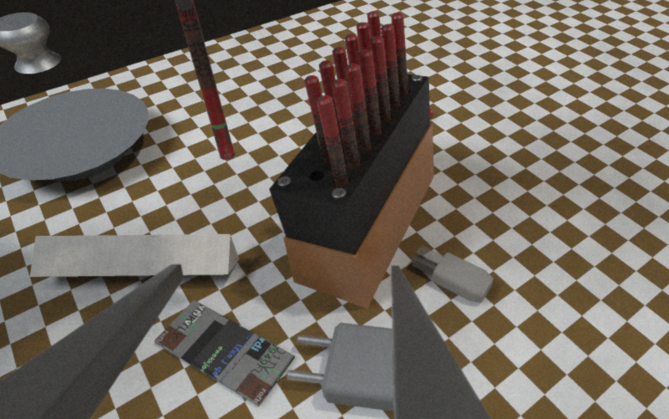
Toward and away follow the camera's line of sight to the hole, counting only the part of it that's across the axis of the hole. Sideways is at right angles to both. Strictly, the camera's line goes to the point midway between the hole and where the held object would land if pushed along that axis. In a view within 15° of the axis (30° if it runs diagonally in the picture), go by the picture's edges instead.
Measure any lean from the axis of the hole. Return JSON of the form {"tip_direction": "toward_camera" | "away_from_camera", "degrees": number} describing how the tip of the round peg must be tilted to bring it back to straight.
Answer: {"tip_direction": "away_from_camera", "degrees": 20}
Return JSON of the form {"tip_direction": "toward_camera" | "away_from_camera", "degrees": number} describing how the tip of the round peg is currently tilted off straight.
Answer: {"tip_direction": "toward_camera", "degrees": 20}
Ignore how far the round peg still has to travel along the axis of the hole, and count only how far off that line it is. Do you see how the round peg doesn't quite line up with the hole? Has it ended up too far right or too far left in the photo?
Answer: It's ended up too far left.
